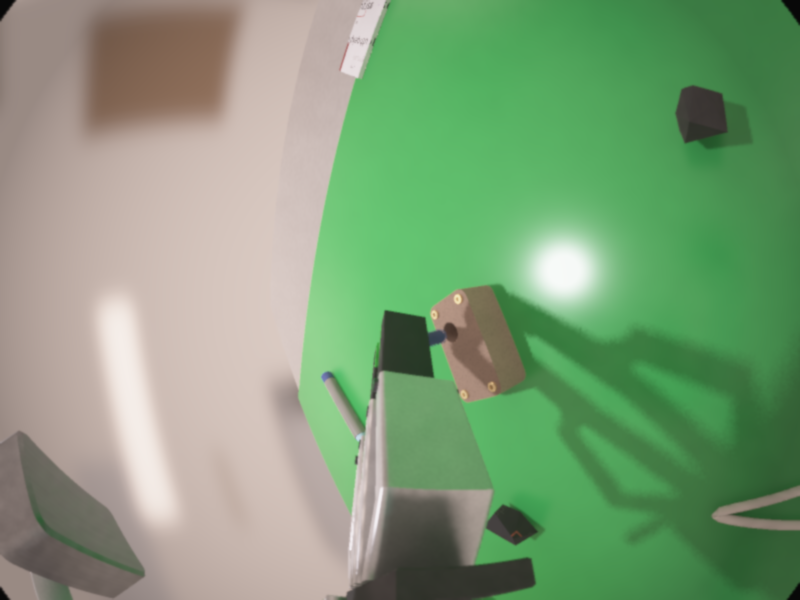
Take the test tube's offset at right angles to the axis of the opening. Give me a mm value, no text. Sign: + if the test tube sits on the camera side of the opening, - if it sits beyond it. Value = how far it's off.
1.4

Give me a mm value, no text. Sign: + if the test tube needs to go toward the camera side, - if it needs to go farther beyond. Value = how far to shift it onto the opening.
-1.4
